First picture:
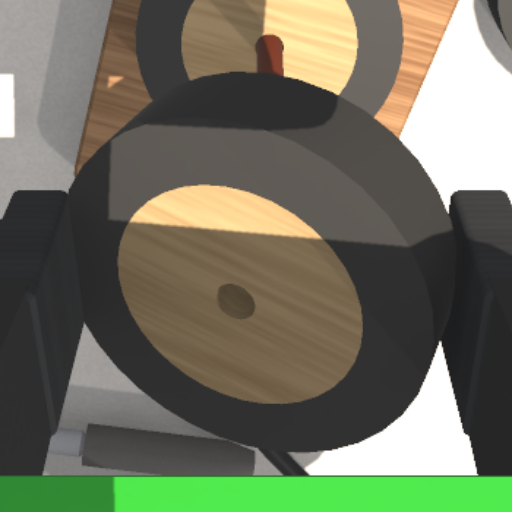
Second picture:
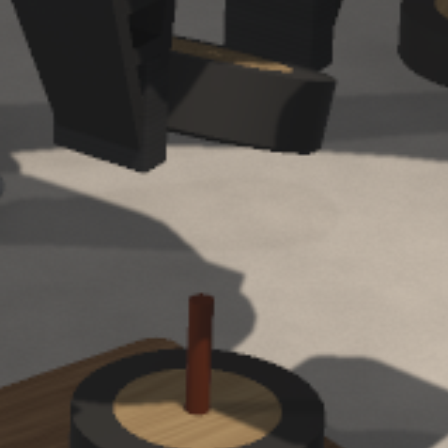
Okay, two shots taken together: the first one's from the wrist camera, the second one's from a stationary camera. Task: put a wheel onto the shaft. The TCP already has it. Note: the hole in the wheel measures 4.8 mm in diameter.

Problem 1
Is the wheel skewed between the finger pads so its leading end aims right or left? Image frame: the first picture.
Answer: right
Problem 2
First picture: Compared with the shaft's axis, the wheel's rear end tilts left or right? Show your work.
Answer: Leading end at (275, 242)
10 mm back along its center line: (244, 288)
If it were straight, that would be at (277, 290)
The difference has a component of 33.1 px left
At about 8.87 px/mm, that's 33.1 / 8.87 = 3.7 mm
Its rear end leans asin(3.7 / 10) = 22° that way, so its leading end points right
So: left
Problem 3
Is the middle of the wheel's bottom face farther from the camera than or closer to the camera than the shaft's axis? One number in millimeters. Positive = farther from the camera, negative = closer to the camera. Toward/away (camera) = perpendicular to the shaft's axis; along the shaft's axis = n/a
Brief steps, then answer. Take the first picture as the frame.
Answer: The first picture: leading end at (275, 242), shaft at (270, 102)
The second picture: leading end at (190, 123), shaft at (201, 299)
Let g be the gap along the axis, d the offset away from the first picture's camera, and s the offset to the right in the first picture
s ≈ 0.2 mm
In the first picture it looks 16.7 mm out along the axis: 0.42 g + 0.91 d = 16.7
In the second picture it looks 29.6 mm out along the axis: 0.89 g + 0.24 d - 0.39 s = 29.6
Solving: g = 32.4 mm, d = 3.4 mm
So: +3.4
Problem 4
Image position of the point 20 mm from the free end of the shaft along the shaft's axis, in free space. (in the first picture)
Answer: (272, 167)
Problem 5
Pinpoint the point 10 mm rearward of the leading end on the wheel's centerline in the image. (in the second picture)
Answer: (203, 66)
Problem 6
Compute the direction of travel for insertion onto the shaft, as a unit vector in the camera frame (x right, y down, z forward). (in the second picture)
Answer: [0.02, 0.88, 0.47]
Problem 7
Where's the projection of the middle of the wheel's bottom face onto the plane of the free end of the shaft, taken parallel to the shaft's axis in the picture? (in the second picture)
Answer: (183, 294)
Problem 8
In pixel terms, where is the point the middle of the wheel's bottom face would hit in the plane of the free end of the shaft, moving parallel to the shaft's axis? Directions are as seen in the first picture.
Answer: (272, 123)
